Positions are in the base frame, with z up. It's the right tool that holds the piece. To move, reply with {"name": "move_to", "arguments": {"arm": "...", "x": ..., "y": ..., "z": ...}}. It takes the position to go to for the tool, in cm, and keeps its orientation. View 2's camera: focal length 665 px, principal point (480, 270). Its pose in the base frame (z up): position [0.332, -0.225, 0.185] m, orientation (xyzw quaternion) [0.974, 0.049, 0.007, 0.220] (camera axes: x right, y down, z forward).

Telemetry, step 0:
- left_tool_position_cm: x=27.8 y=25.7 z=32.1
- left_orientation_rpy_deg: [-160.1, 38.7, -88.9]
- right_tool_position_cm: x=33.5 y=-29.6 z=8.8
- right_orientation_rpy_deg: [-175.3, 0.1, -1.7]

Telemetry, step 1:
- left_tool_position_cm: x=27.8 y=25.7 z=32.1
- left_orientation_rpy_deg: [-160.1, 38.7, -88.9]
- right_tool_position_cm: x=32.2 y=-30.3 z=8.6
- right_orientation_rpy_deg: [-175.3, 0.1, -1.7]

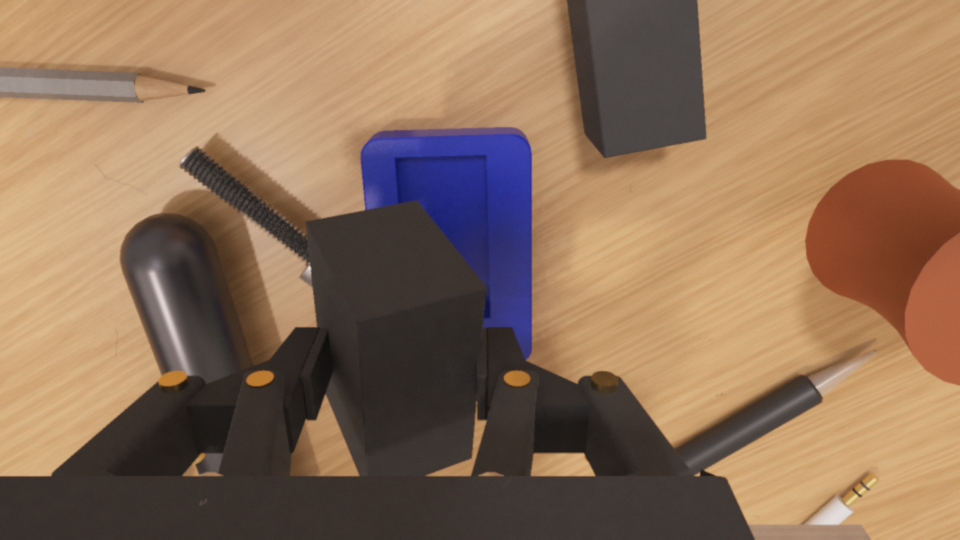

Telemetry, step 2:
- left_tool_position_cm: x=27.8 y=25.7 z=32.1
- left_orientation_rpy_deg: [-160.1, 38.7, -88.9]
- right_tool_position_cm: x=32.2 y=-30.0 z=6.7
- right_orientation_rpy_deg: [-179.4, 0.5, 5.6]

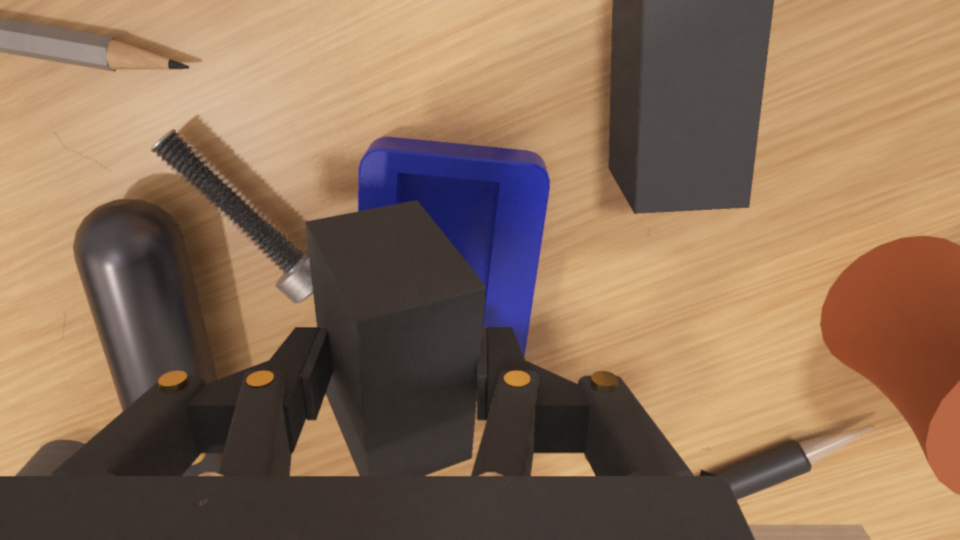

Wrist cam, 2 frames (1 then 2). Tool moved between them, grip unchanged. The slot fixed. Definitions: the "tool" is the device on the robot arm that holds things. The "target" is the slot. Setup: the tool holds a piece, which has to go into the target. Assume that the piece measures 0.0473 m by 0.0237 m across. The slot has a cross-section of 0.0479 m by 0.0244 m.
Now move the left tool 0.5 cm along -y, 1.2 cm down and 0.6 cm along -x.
{"name": "move_to", "arguments": {"arm": "left", "x": 27.2, "y": 25.2, "z": 30.9}}
